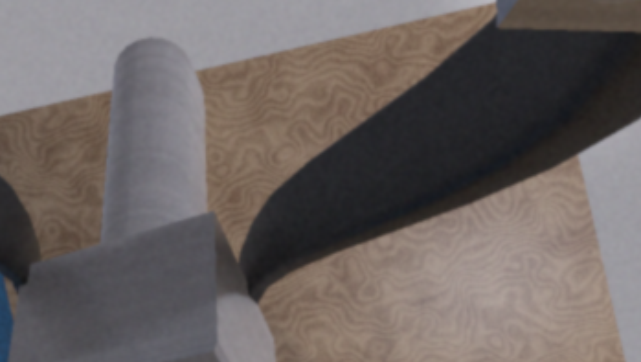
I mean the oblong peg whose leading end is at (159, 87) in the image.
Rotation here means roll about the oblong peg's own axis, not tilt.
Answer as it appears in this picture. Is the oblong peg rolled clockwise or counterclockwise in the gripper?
counterclockwise

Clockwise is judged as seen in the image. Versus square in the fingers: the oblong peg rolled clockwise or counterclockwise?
counterclockwise
